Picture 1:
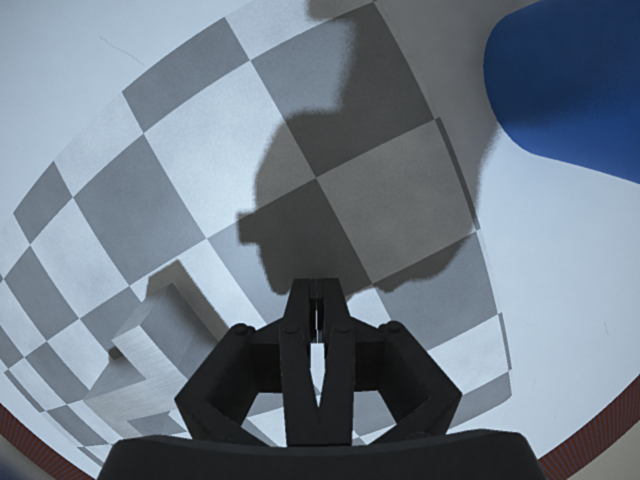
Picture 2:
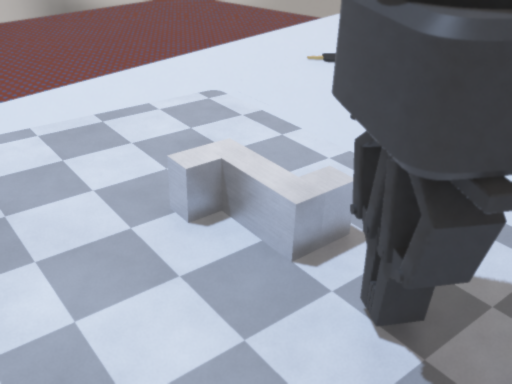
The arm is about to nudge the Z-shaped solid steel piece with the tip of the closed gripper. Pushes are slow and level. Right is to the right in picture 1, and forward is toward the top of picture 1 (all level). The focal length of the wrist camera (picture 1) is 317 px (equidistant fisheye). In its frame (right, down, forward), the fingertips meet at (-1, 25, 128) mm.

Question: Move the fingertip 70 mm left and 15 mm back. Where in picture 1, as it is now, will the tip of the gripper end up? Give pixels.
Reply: (167, 325)

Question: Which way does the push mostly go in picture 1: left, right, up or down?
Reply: left

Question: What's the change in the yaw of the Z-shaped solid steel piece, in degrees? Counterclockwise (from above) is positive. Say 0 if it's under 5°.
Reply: 20

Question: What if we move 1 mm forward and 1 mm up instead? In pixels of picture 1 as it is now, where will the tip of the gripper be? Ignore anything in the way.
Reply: (316, 299)
